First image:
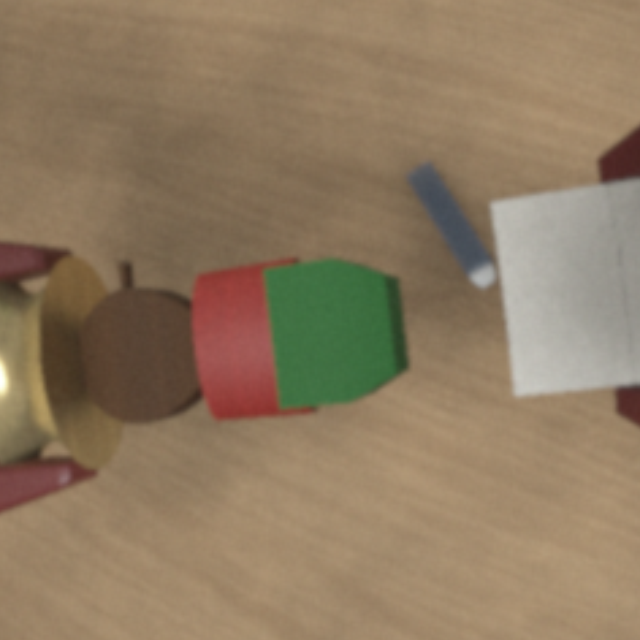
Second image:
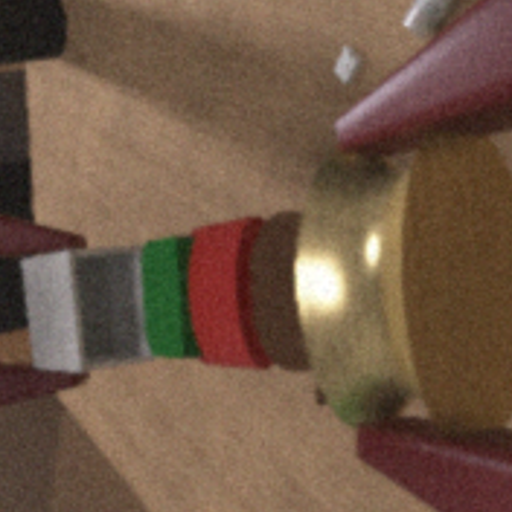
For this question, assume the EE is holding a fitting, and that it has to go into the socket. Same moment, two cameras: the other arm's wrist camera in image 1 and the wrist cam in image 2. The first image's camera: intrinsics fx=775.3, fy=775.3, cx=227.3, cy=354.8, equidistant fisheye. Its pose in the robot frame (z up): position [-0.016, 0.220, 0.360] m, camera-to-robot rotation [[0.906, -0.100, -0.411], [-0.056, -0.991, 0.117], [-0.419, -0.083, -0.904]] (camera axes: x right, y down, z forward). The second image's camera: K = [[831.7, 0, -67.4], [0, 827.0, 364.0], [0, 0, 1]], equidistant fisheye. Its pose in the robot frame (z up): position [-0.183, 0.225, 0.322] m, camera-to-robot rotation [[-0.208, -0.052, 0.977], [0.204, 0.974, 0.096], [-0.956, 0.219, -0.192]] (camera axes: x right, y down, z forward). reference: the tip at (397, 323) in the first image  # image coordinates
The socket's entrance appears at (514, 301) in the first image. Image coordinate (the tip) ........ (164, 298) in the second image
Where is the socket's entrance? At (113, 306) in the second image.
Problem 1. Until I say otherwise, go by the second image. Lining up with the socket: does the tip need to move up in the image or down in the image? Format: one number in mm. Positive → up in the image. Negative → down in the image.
-1
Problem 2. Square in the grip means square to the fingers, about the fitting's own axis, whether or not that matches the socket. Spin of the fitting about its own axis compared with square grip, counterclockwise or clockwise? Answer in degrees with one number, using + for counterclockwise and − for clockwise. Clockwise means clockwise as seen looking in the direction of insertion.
0
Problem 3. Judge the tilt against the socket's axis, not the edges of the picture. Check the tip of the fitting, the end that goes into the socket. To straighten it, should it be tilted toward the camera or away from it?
Toward the camera
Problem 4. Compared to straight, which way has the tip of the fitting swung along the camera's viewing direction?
Away from the camera
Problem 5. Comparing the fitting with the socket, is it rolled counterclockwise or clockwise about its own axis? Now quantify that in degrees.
clockwise, 3 degrees
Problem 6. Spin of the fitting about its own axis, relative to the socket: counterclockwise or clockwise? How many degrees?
clockwise, 3 degrees
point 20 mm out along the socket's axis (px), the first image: (384, 318)
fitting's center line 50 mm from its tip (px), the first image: (120, 358)
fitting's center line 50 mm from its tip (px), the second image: (334, 289)
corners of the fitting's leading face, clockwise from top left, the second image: (140, 262), (183, 260), (187, 333), (145, 337)
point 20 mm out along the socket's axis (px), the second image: (164, 303)
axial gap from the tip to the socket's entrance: 18 mm
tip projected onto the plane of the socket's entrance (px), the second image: (117, 301)
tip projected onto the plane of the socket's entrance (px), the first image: (516, 308)
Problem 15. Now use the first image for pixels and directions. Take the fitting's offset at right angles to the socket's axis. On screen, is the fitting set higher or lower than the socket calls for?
lower
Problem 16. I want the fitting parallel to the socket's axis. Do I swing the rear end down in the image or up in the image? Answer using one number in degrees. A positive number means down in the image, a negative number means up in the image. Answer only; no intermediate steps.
0
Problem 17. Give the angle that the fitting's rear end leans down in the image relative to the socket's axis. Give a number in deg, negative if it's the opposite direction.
0
